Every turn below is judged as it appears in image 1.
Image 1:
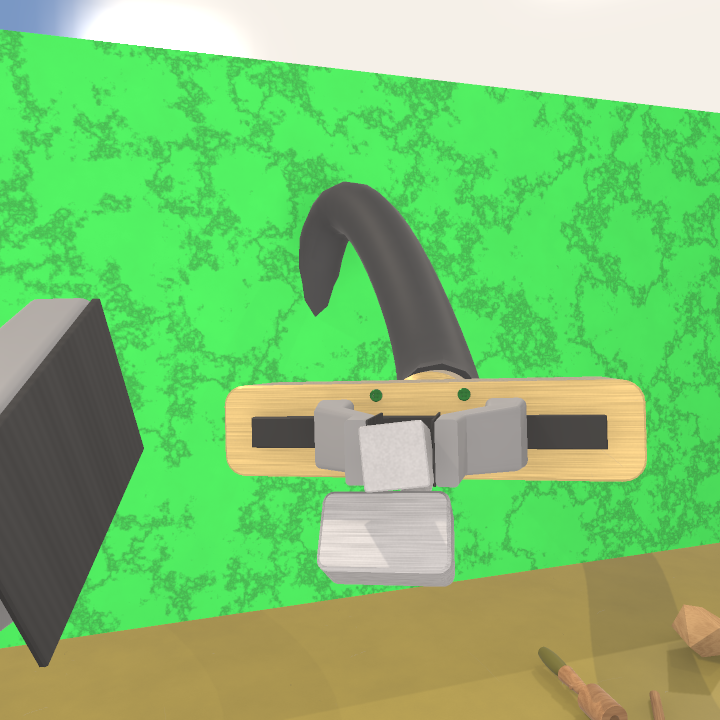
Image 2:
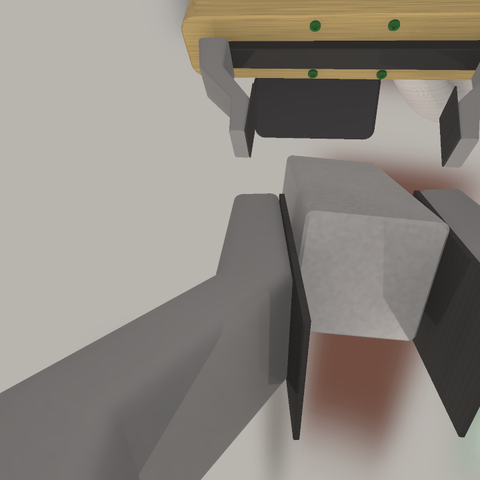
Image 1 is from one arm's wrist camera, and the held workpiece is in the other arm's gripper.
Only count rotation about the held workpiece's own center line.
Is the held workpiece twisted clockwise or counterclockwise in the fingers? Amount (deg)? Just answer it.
counterclockwise, 6°

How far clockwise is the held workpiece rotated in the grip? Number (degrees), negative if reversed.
-6
